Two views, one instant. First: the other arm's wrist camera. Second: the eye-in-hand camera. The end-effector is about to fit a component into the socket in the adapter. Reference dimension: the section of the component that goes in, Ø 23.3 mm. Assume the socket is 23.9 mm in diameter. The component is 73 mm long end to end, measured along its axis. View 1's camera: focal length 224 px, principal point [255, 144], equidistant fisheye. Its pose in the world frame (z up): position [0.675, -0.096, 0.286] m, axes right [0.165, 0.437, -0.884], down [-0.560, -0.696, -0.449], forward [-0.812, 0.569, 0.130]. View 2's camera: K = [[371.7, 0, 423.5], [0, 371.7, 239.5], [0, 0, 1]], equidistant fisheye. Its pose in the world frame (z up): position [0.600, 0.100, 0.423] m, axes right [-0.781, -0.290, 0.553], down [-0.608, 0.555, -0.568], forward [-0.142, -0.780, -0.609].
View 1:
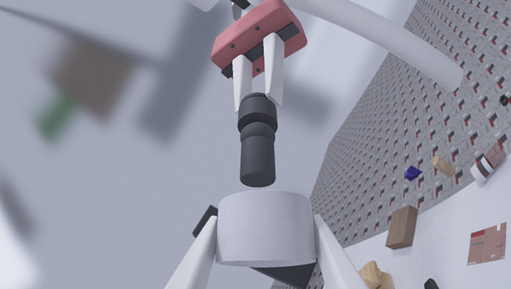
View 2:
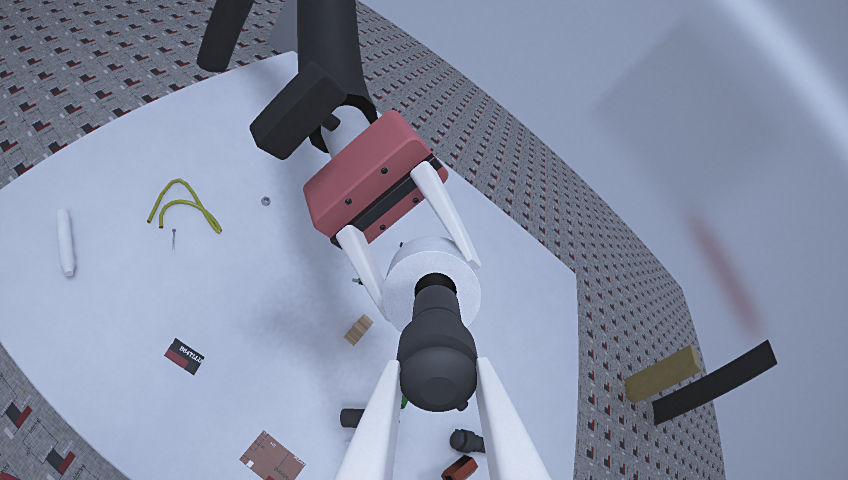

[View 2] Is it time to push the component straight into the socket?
Yes. It's lined up and straight, so guide it straight in.
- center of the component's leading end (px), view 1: [257, 180]
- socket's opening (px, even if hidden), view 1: [258, 206]
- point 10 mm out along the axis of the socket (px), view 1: [258, 191]
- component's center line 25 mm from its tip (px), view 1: [257, 148]
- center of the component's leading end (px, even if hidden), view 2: [436, 305]
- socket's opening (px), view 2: [435, 292]
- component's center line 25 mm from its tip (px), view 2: [436, 327]
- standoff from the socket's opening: 17.6 mm
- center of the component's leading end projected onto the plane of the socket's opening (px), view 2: [435, 292]
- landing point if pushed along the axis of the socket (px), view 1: [257, 206]
